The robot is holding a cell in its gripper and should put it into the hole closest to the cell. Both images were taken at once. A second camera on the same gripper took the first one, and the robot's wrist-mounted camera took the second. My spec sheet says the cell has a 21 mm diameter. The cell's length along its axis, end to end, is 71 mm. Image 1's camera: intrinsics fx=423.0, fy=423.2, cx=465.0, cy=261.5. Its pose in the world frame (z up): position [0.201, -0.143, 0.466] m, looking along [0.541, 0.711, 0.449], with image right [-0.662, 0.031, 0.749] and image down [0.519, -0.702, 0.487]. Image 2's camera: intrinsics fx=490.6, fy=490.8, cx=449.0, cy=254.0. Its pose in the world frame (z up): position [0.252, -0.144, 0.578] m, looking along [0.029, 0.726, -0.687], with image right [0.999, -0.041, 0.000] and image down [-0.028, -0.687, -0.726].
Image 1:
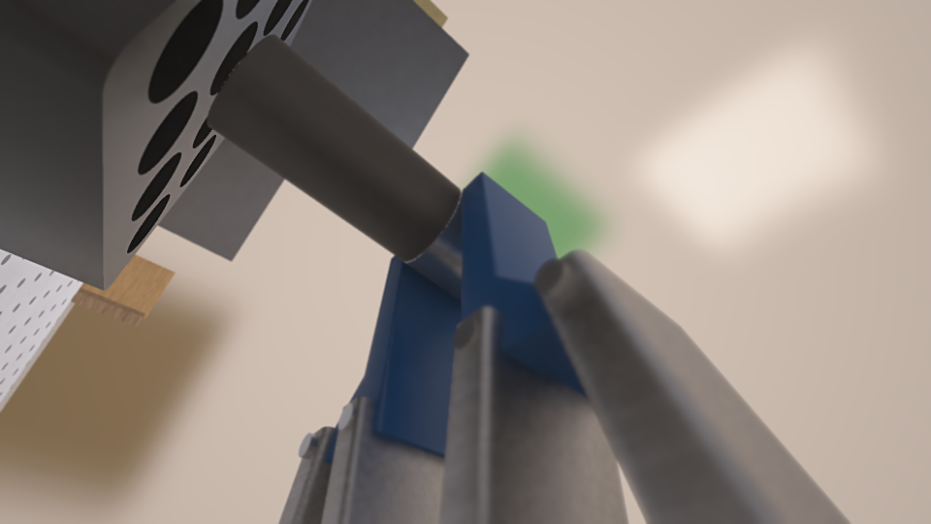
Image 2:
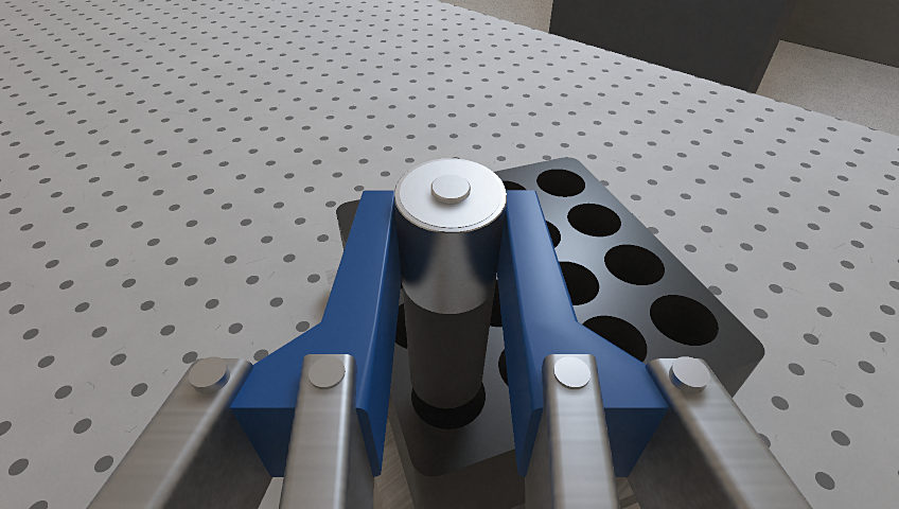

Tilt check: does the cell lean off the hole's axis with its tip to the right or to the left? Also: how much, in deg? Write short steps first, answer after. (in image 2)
Tip at (446, 374)
50 mm back along its center line: (449, 262)
If it were straight, that would be at (445, 248)
The difference has a component of 3.4 px to the right
At about 4.57 px/mm, that's 3.4 / 4.57 = 0.7 mm
Its tail end leans asin(0.7 / 50) = 1° that way, so its tip points to the left
So: 1 deg left

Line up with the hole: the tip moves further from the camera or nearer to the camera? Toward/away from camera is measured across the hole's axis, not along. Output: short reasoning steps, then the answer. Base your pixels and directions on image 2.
Image 2: tip at (446, 374), hole at (448, 394)
Image 1: tip at (241, 80), hole at (187, 49)
Let g be the gap along the axis, d the offset away from image 2's camera, and s the offset to the right in image 2
s ≈ -0.5 mm
In image 2 it looks 5.4 mm out along the axis: 0.51 g + 0.86 d = 5.4
In image 1 it looks 8.9 mm out along the axis: 0.98 g + 0.19 d + 0.12 s = 8.9
Solving: g = 9.0 mm, d = 1.0 mm
So: Nearer

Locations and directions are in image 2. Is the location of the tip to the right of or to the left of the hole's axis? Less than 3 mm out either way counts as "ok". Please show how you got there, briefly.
Tip at (446, 374), hole at (448, 394)
Gap along the axis ≈ 9.0 mm
Pushed straight in, it lands at (446, 391)
Its miss has a component of 1.8 px to the left
Scale that way ≈ 3.3 px/mm
Offset = 1.8 / 3.3 = 0.5 mm
So: ok

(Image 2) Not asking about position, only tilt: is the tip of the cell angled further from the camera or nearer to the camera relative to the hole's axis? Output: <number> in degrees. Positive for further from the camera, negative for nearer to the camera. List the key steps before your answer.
If it were straight, the cell would be seen about 33° from end-on
It's seen about 28° from end-on
Its tail end leans 33 - 28 = 5° nearer to the camera, so its tip points further from the camera
So: 5
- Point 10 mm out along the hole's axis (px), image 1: (243, 88)
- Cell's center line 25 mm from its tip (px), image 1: (354, 166)
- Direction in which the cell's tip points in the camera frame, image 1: [-0.74, -0.55, -0.40]
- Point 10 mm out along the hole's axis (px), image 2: (448, 375)
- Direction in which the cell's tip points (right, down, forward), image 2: [-0.02, 0.67, 0.74]
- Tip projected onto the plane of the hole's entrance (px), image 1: (191, 45)
